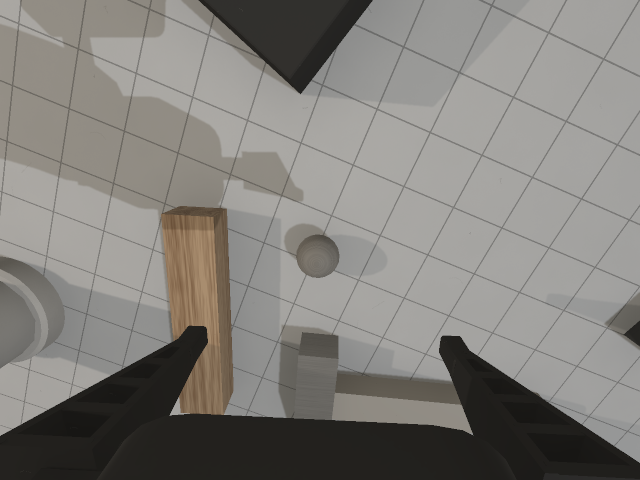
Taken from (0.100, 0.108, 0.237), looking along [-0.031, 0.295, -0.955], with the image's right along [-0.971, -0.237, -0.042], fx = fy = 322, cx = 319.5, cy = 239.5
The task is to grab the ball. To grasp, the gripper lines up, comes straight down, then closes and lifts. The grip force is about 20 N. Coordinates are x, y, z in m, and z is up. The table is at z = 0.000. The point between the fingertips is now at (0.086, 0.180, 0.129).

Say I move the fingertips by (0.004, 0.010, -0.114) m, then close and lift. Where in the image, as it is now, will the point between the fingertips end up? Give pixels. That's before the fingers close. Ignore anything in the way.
(319, 258)

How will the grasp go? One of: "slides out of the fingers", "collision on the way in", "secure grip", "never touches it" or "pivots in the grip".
secure grip

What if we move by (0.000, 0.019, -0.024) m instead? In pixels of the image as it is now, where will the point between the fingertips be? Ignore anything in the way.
(314, 342)

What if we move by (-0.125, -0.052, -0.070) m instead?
(564, 240)
